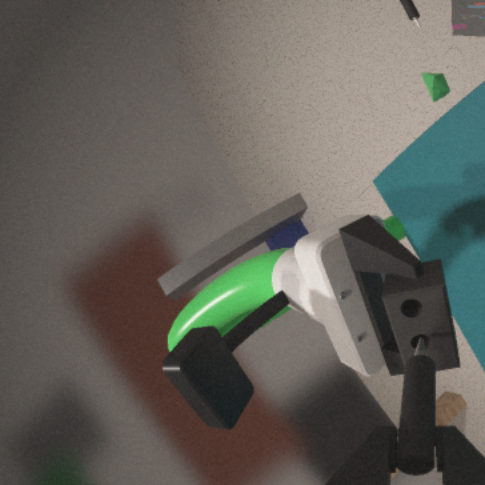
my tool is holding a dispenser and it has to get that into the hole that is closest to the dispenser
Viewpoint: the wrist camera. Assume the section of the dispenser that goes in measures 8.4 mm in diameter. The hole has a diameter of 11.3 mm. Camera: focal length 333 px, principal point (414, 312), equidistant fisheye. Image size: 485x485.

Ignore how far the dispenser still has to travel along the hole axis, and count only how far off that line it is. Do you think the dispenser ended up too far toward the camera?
Yes

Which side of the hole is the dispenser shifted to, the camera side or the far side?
The camera side, 5.0 mm.

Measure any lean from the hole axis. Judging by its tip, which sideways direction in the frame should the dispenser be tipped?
Left

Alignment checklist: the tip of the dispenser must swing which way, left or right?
left

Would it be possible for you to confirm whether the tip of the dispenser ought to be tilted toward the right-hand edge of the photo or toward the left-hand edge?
It ought to be tilted toward the left-hand edge.
